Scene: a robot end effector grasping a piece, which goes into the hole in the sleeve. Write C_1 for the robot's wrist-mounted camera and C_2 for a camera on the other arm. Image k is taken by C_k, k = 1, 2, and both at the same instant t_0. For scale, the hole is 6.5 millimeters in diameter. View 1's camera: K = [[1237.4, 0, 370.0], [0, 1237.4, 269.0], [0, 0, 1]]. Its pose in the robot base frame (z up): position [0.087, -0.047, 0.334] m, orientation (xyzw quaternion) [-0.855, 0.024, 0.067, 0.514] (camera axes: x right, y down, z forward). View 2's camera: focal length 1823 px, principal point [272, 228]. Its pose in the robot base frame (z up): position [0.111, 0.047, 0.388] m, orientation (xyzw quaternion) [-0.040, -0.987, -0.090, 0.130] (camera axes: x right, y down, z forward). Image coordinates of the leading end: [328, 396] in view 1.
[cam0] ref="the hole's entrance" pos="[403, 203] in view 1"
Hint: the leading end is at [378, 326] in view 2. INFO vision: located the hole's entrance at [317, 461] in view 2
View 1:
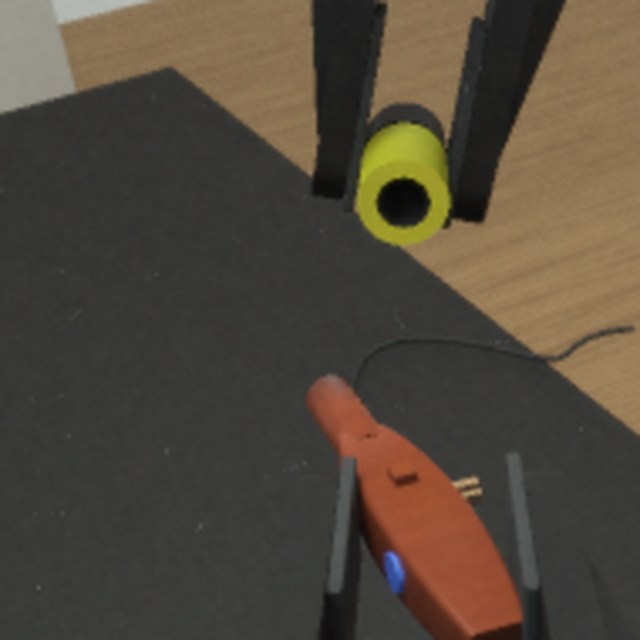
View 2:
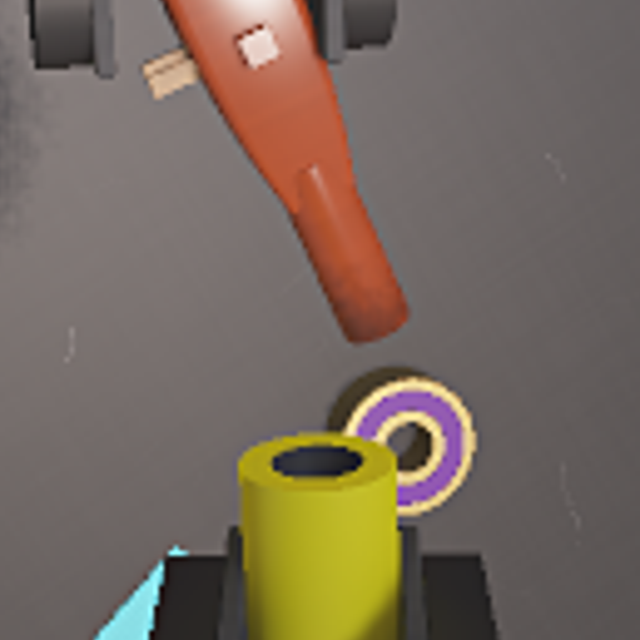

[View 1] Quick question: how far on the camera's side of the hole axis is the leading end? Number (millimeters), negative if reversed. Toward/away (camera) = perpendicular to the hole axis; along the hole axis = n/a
-26.8
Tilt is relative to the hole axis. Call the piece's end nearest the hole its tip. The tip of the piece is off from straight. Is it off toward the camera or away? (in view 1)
away
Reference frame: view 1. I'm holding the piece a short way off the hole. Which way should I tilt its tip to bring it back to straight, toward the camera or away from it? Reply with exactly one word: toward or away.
toward
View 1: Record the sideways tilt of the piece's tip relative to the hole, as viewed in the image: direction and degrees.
Left, 21.4°
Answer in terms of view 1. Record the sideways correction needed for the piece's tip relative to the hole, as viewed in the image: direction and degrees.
Right, 21.4°
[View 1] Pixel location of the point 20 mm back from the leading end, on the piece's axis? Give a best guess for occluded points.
[382, 475]
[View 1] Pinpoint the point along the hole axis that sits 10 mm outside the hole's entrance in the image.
[402, 236]
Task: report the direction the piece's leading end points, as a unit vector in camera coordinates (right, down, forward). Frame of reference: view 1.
[-0.34, -0.36, 0.87]
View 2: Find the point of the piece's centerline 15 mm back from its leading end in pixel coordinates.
[307, 169]
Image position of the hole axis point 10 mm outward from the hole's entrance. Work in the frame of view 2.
[312, 323]
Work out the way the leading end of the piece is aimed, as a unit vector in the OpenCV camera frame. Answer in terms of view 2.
[0.40, 0.86, 0.31]
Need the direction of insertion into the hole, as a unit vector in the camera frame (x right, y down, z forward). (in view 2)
[0.04, 0.97, 0.24]
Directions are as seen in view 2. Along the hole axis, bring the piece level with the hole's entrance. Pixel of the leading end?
[378, 339]
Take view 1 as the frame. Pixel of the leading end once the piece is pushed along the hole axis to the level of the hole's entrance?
[328, 391]
